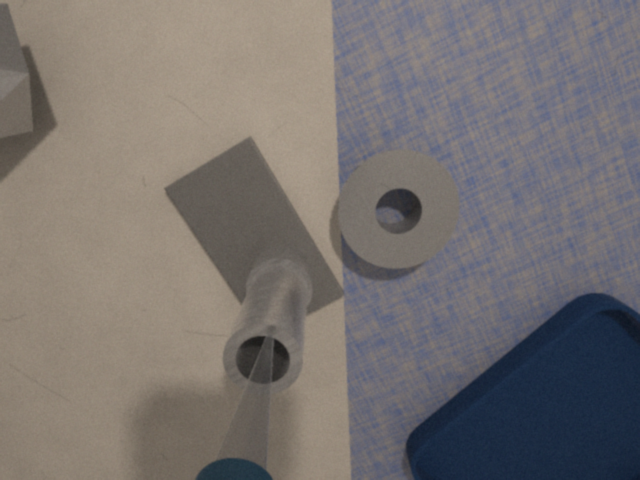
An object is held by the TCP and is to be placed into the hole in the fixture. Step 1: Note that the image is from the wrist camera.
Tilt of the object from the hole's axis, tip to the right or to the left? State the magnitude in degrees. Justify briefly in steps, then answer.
Tip at [270, 335]
30 mm back along its center line: [255, 402]
If it were straight, that would be at [255, 402]
The difference has a component of 0.0 px to the left
At about 4.58 px/mm, that's 0.0 / 4.58 = 0.0 mm
Its tail end leans asin(0.0 / 30) = 0° that way
Answer: 0 degrees

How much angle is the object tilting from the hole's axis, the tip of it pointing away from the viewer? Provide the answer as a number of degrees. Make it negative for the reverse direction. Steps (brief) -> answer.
Tip at [270, 335]
30 mm back along its center line: [255, 402]
If it were straight, that would be at [255, 402]
The difference has a component of 0.0 px toward the viewer
At about 3.9 px/mm, that's 0.0 / 3.9 = 0.0 mm
Its tail end leans asin(0.0 / 30) = 0° that way
Answer: 0

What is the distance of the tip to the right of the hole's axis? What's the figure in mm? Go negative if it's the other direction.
0.5

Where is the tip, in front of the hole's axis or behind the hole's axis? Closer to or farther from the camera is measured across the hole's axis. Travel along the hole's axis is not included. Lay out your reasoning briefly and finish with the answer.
Tip at [270, 335], hole at [262, 360]
Gap along the axis ≈ 1.3 mm
Pushed straight in, it lands at [270, 332]
Its miss has a component of 28.3 px toward the viewer
Scale that way ≈ 3.04 px/mm
Offset = 28.3 / 3.04 = 9.3 mm
Answer: in front
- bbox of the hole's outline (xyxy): [235, 336, 289, 383]
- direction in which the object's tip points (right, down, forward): [0.00, -0.28, 0.96]
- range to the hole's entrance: 13.2 cm
